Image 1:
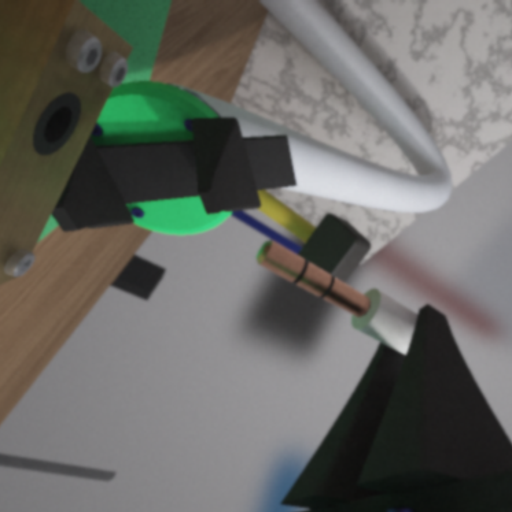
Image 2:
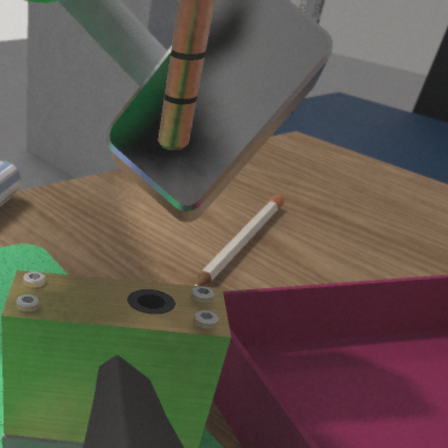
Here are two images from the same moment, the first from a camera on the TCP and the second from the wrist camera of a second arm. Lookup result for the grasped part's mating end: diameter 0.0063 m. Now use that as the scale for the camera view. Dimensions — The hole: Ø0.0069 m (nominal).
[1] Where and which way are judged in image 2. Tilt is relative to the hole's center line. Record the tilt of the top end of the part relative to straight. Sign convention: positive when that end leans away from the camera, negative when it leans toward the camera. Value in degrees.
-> -4°

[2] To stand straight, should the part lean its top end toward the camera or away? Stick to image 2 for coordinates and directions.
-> away

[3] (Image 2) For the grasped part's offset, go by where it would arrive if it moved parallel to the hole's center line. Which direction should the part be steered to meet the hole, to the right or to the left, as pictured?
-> It should be steered to the right.

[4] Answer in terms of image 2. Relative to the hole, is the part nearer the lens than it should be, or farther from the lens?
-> Farther

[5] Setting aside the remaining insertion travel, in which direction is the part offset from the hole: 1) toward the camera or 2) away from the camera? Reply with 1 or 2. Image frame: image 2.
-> 2
